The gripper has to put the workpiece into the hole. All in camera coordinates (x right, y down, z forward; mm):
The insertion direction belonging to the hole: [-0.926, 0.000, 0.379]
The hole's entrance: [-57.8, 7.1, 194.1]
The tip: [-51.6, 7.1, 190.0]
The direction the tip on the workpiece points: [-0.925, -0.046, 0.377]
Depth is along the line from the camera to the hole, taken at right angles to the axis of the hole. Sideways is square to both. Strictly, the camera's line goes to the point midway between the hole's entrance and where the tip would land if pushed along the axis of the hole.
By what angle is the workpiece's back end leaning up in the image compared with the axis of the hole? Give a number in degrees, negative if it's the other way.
-2.6
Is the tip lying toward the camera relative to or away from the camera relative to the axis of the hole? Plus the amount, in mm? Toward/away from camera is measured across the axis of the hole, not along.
Toward, 1.5 mm
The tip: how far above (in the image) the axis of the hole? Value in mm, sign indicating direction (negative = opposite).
0.0
